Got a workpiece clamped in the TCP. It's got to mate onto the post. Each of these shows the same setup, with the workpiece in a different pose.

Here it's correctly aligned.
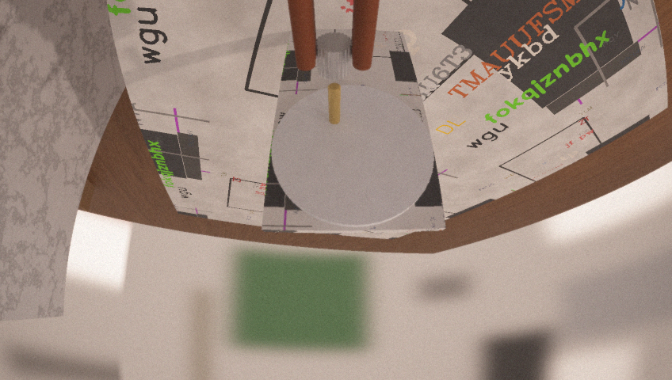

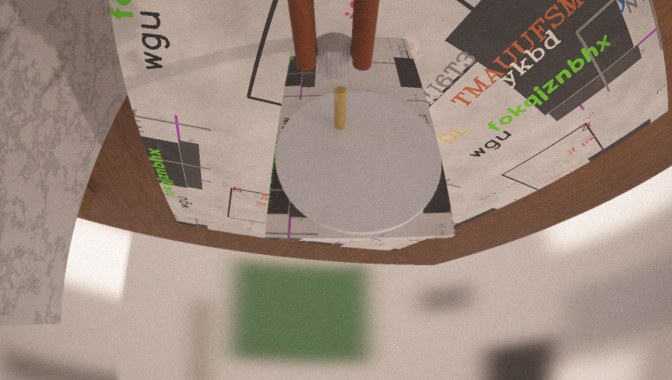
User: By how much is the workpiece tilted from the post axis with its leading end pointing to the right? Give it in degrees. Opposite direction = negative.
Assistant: -0.1
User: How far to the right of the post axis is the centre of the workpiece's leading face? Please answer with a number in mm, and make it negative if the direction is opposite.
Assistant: -2.8
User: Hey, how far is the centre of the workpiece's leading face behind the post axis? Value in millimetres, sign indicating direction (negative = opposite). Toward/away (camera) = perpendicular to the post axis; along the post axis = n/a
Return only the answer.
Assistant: 2.6
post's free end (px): [340, 89]
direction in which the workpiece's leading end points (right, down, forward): [0.01, 0.40, 0.92]

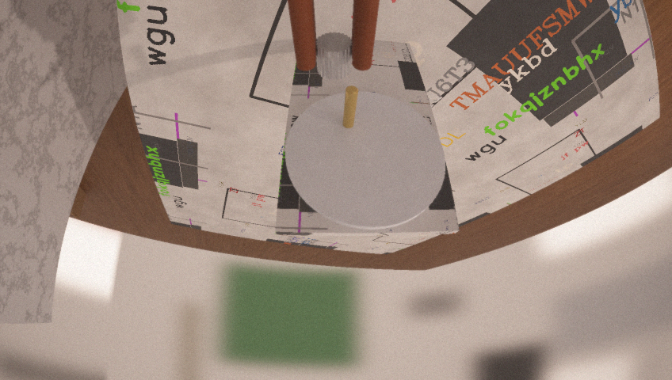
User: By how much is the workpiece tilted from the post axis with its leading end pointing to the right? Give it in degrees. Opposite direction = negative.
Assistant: 1.8
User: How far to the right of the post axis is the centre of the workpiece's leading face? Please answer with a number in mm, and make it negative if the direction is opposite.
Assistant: -8.5
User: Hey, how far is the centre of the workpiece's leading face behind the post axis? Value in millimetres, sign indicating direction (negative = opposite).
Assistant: -1.6
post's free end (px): [352, 88]
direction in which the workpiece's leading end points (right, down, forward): [0.01, 0.40, 0.92]

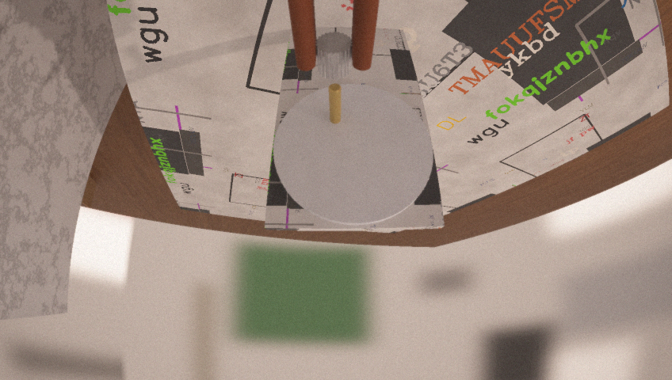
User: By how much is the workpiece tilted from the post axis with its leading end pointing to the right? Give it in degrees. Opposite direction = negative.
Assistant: 0.4
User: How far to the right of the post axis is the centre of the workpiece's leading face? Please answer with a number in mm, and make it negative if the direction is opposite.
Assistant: 0.0
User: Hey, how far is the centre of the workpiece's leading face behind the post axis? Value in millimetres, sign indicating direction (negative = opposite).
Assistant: -0.1
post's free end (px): [334, 87]
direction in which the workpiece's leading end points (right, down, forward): [0.02, 0.35, 0.94]

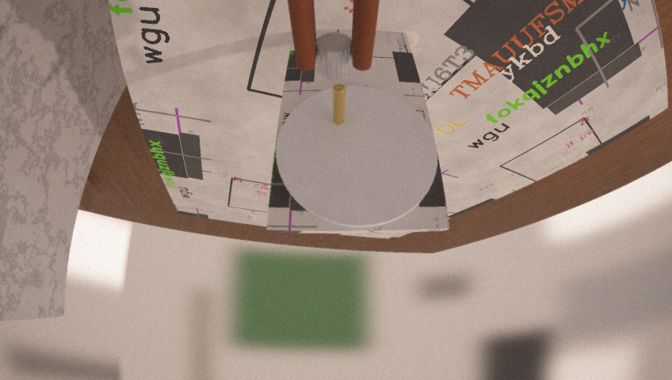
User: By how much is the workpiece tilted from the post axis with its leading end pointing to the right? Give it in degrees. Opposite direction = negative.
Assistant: 0.0
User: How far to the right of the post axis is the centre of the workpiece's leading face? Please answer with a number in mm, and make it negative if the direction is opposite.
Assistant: -2.3
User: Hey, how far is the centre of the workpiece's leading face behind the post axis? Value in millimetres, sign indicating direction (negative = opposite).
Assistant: 0.1
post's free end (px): [339, 87]
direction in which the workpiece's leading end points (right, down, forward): [0.01, 0.40, 0.92]

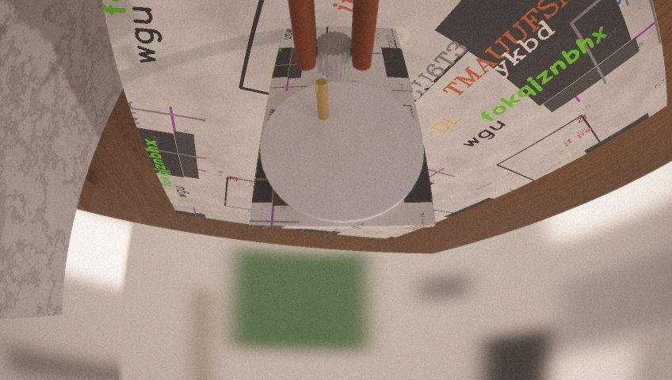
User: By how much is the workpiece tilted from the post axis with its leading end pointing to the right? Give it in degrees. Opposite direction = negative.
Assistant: -0.2
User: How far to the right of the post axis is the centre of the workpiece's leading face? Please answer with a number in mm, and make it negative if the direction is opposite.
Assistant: 5.6
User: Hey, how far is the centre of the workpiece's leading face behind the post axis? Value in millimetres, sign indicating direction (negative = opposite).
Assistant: -0.7
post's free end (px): [321, 81]
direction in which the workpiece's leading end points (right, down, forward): [0.00, 0.27, 0.96]

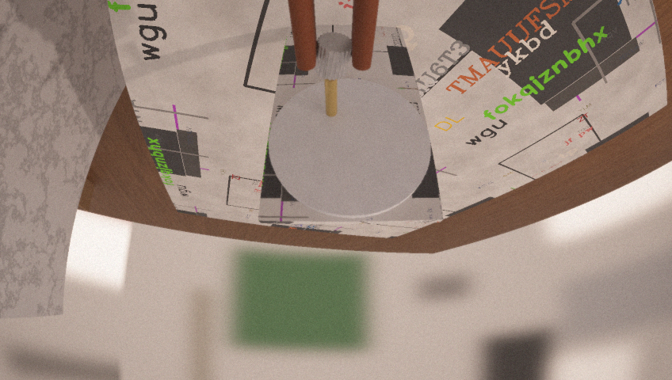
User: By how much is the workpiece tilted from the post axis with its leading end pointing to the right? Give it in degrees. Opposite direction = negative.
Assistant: -9.0
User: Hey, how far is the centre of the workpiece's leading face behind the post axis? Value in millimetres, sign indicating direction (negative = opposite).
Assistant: -3.8
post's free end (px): [330, 77]
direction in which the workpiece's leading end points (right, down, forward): [-0.15, 0.40, 0.91]

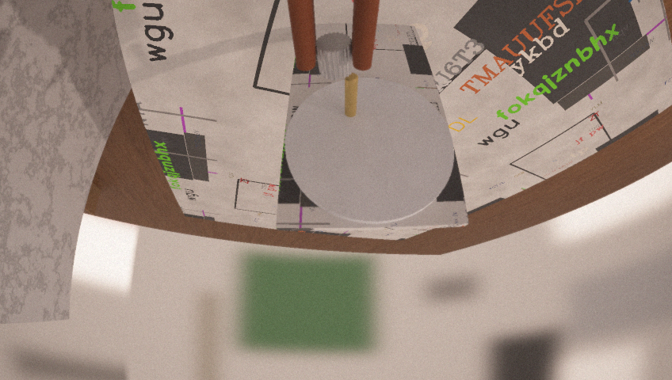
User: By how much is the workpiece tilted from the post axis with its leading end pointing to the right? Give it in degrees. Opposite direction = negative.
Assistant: 3.4
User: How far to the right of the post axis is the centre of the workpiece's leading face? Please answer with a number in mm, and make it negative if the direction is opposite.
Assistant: -6.4
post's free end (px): [351, 76]
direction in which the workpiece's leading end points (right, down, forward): [0.09, 0.42, 0.90]
